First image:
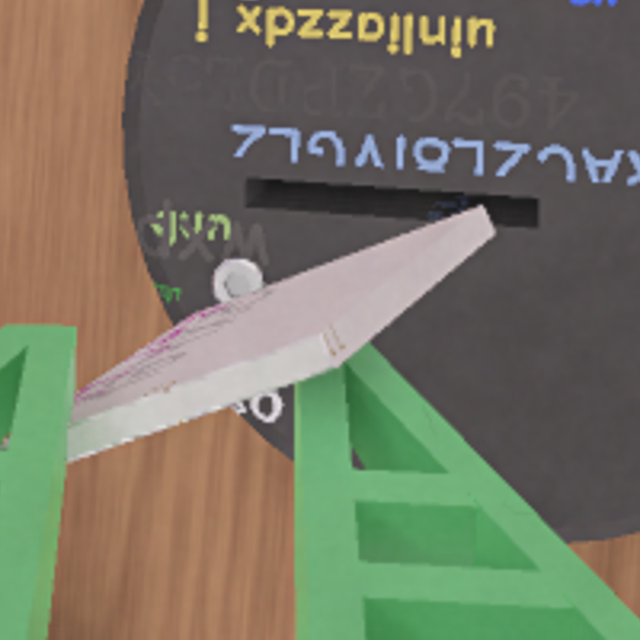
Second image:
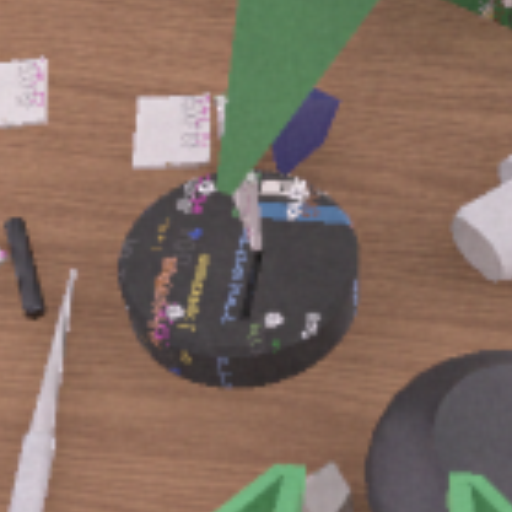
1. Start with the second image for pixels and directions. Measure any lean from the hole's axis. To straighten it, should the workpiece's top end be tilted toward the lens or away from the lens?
Away from the lens, 13 degrees.
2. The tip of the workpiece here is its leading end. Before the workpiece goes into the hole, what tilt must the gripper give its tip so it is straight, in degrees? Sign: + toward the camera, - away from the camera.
+13°
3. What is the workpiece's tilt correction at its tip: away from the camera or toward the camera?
The tip needs 13° toward the camera.
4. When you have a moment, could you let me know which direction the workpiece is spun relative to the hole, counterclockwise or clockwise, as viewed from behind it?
Counterclockwise
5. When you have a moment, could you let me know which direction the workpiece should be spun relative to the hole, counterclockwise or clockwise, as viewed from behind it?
Clockwise
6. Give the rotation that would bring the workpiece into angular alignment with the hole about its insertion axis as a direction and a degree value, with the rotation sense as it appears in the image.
clockwise 26 deg
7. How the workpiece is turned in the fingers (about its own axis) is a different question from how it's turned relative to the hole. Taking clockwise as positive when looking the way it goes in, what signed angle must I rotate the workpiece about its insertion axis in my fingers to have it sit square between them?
28°
